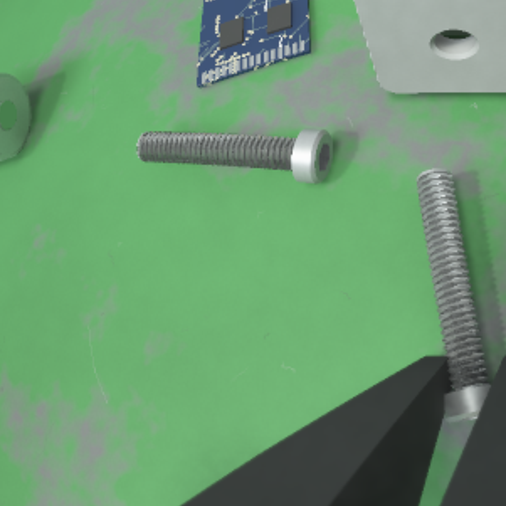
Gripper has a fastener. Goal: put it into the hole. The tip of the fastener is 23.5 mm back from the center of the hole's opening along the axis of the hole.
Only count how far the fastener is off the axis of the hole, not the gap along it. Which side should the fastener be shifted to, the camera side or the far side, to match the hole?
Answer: The camera side, 15.6 mm.

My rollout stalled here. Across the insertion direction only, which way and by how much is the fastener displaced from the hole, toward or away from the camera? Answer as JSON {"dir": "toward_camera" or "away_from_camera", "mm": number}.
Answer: {"dir": "away_from_camera", "mm": 15.6}

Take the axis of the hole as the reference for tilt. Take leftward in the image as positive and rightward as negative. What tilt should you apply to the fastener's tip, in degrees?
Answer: -12°

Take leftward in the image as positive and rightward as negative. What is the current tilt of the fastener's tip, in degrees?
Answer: 12°
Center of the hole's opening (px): (454, 45)
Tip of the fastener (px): (433, 176)
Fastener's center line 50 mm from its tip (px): (475, 409)
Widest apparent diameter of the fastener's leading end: 36 px
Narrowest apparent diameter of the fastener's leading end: 16 px
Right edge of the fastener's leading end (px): (451, 173)
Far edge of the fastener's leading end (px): (433, 183)
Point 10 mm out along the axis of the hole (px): (450, 82)
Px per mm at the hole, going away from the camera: 2.9
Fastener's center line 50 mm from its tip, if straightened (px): (422, 414)
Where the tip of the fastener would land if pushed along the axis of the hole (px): (442, 86)
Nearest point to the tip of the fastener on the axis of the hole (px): (445, 139)
